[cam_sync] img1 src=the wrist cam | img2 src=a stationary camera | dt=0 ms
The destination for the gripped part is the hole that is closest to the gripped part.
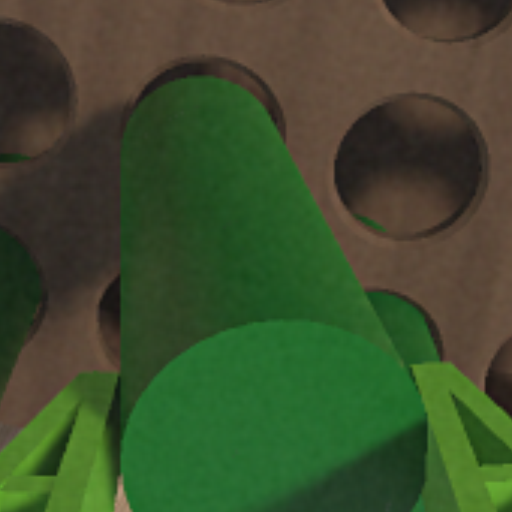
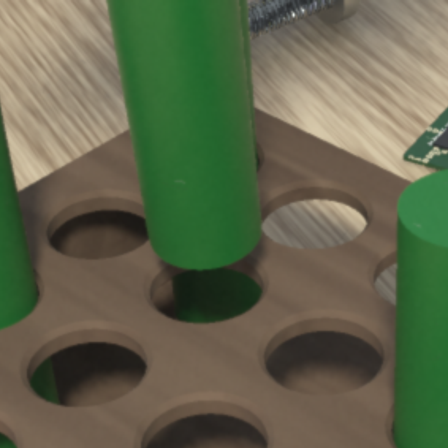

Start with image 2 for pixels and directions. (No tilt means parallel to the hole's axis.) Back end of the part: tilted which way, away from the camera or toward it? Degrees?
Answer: Toward the camera, 5°

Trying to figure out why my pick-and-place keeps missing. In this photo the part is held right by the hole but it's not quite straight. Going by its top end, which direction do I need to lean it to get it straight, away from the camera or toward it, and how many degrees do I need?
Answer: Away from the camera, 5°

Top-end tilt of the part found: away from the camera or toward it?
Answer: The top end is tilted 5° toward the camera.

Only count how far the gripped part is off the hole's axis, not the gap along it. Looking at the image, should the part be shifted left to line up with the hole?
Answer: Yes

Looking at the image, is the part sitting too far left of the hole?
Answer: No

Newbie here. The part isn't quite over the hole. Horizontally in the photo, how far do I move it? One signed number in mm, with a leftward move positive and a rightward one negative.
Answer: +0.8 mm

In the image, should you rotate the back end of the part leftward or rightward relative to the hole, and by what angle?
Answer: Rightward, 2°
